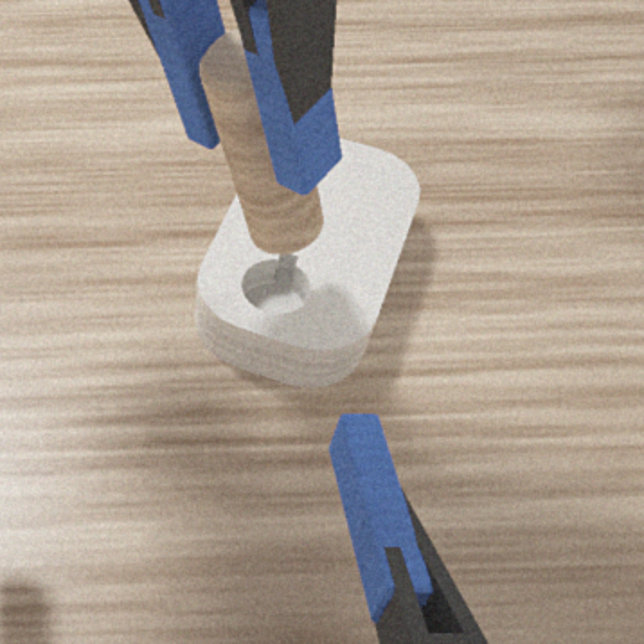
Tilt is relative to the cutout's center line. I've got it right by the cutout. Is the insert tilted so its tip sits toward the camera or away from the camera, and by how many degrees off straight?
Tip away from the camera, 5°

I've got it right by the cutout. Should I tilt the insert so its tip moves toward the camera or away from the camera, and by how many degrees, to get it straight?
Tip toward the camera, 5°

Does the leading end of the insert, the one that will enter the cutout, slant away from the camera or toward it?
away

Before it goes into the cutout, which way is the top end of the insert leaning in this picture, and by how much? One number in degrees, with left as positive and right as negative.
16°

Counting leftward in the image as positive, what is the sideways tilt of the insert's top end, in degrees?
16°

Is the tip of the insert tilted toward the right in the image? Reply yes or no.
yes
